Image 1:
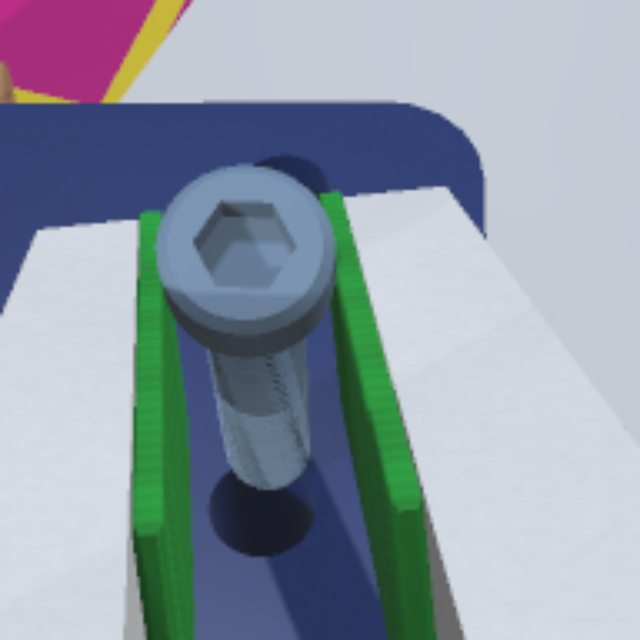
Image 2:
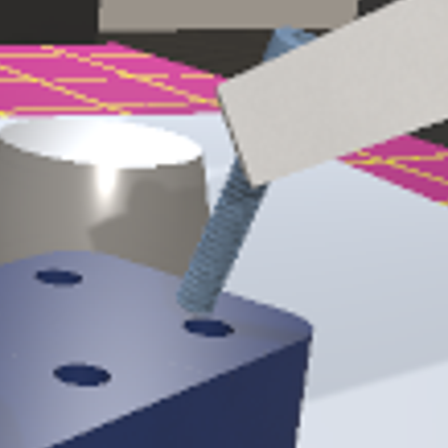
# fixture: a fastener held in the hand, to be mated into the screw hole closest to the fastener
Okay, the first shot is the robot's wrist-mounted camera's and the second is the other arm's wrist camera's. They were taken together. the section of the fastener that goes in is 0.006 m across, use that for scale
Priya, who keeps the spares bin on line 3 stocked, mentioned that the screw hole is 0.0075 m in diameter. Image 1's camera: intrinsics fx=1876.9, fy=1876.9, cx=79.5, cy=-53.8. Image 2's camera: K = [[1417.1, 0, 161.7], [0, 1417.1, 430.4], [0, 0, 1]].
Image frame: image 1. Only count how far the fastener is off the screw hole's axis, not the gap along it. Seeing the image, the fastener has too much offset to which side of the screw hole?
The right
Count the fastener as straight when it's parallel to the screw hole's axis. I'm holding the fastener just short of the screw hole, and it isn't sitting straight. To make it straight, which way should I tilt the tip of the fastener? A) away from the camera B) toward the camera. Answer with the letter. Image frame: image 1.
B
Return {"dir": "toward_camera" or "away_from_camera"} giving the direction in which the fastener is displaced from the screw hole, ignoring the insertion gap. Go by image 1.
{"dir": "away_from_camera"}
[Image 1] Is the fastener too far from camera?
Yes
